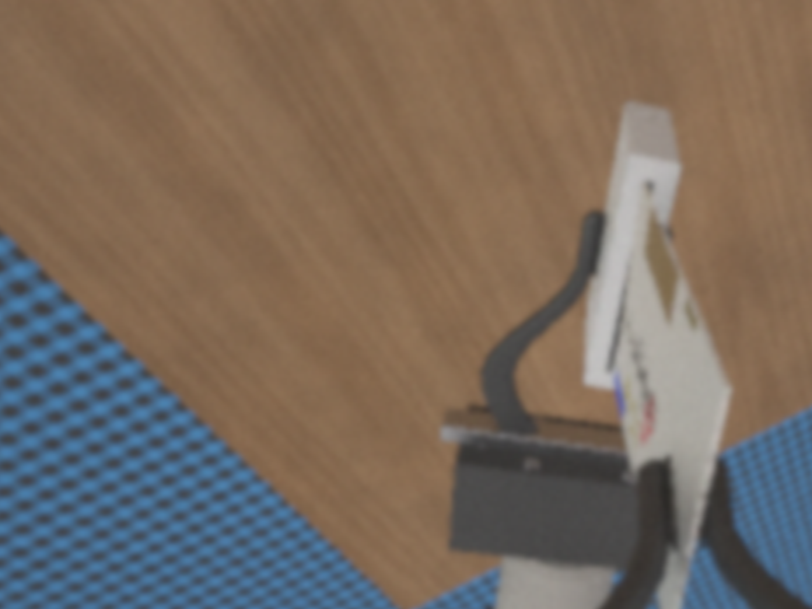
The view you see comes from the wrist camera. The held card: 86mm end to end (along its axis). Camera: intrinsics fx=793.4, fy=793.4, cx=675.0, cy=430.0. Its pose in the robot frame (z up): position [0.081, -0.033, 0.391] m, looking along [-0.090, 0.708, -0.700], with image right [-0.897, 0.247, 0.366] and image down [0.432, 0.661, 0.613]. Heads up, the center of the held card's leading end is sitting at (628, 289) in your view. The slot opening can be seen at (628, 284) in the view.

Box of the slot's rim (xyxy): [605, 181, 654, 372]
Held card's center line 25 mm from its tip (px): (642, 340)
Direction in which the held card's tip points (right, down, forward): [-0.17, -0.59, 0.79]
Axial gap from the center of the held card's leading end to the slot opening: 8.9 mm
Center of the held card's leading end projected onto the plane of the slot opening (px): (627, 273)
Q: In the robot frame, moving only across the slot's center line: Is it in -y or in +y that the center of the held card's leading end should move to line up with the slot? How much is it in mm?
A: +y, 3.2 mm
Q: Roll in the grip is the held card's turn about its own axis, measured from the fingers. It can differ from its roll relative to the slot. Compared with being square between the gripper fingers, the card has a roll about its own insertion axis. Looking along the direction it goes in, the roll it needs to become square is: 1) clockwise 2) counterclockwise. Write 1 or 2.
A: 2
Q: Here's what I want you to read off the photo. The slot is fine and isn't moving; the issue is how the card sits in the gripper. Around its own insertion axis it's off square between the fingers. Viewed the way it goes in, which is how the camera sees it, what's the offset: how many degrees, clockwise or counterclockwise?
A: 14 degrees clockwise
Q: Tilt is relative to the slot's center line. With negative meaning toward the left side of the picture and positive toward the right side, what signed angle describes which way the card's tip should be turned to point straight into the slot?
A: +6°
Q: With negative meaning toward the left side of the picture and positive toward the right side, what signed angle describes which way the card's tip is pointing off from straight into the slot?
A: -6°
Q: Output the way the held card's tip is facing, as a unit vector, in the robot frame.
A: [-0.17, 0.13, -0.98]
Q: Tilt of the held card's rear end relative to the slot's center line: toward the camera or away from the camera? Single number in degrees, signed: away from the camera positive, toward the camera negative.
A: -1
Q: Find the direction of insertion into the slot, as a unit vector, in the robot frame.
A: [-0.28, 0.14, -0.95]
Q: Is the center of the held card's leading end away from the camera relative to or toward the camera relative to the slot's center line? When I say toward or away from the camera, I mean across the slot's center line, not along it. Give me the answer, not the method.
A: Toward
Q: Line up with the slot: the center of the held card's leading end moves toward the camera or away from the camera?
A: Away
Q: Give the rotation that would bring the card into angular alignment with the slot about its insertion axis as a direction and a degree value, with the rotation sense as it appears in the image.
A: clockwise 4 deg
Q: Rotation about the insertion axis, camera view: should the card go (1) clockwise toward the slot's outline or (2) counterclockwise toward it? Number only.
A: 1
